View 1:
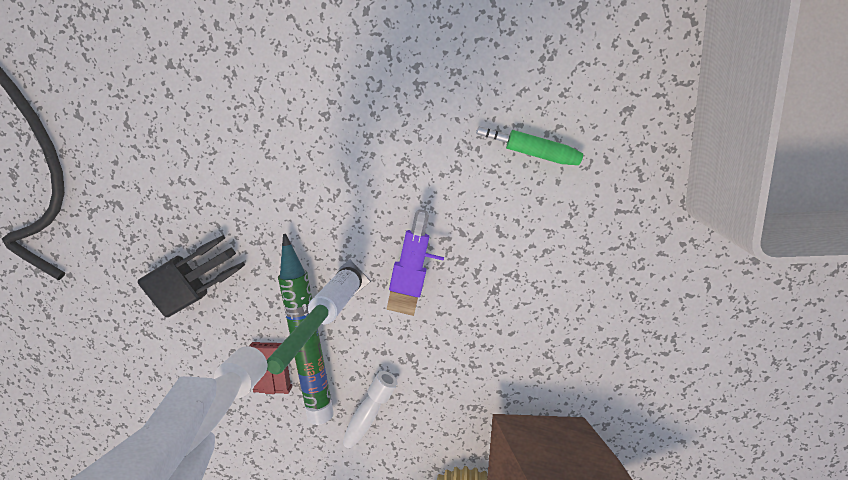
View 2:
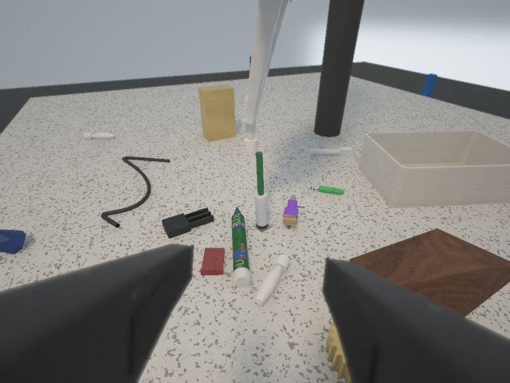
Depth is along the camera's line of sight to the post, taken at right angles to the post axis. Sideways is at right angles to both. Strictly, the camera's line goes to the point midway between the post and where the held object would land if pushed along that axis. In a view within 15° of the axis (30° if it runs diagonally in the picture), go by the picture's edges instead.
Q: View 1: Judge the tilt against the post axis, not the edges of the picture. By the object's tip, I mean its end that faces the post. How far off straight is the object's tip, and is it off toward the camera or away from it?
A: 2.3°, away from the camera

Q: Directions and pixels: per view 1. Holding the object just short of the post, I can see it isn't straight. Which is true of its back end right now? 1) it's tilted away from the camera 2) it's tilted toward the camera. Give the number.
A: 2

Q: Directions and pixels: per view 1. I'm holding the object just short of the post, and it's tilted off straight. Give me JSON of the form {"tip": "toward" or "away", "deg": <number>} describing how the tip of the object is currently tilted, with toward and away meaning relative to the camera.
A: {"tip": "away", "deg": 2.3}

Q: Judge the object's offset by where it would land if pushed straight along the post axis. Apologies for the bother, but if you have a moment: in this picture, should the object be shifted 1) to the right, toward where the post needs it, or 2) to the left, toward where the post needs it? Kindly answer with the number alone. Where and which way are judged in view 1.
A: 1
